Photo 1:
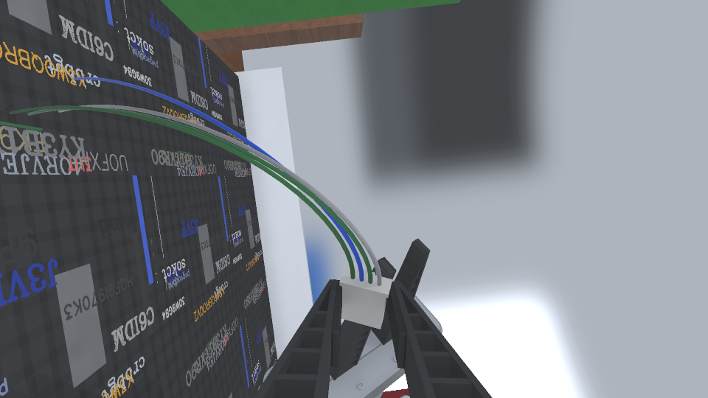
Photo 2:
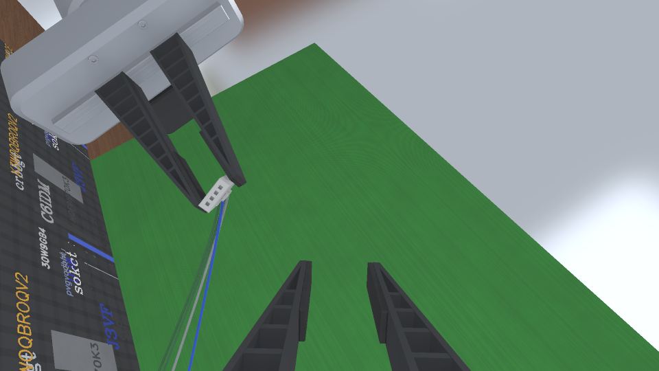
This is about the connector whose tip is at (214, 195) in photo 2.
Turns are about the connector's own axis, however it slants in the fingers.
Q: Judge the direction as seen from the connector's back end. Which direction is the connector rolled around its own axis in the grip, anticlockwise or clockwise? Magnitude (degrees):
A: 14.8 degrees clockwise
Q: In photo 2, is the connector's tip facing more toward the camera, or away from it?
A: toward
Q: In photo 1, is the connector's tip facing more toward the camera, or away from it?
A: away
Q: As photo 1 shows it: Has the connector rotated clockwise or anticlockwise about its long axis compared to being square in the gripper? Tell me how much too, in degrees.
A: 14.8 degrees clockwise
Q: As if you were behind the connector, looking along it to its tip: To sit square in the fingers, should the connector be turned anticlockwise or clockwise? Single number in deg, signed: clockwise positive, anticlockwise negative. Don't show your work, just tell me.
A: -14.8
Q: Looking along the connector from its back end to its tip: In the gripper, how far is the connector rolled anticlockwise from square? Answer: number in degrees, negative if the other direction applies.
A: -14.8
